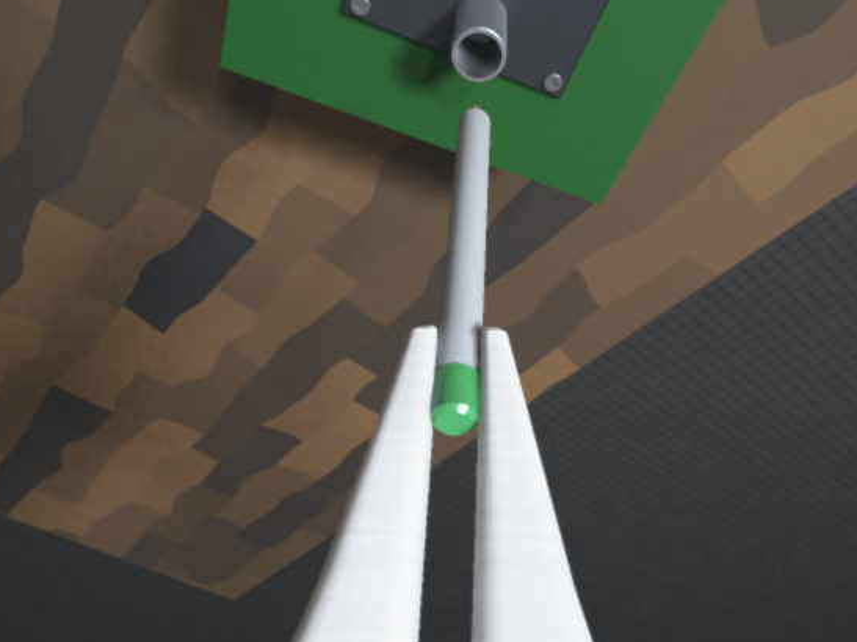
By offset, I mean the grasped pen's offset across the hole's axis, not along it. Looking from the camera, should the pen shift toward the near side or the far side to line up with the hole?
Near side
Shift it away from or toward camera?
Toward
